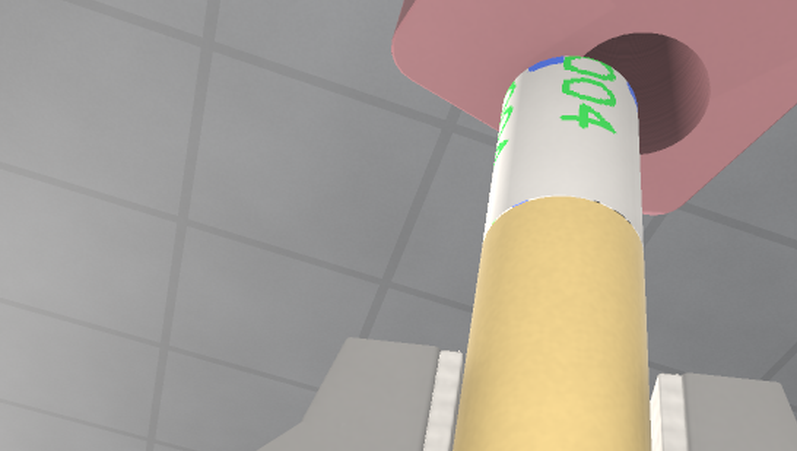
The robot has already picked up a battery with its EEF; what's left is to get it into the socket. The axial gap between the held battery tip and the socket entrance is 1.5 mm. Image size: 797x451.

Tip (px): (569, 113)
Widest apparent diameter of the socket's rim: 147 px
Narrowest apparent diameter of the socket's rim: 121 px
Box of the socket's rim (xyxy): [564, 32, 710, 155]
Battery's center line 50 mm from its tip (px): (553, 412)
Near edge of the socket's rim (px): (636, 32)
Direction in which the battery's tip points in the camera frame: [0.12, -0.71, 0.69]
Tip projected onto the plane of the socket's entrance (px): (569, 107)
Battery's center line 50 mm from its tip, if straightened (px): (563, 411)
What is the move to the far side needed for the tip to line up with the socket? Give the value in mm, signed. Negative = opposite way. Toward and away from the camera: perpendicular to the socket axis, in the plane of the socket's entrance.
-1.0
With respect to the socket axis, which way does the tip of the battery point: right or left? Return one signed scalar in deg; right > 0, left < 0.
+1.1
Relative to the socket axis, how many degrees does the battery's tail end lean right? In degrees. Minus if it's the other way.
-1.1
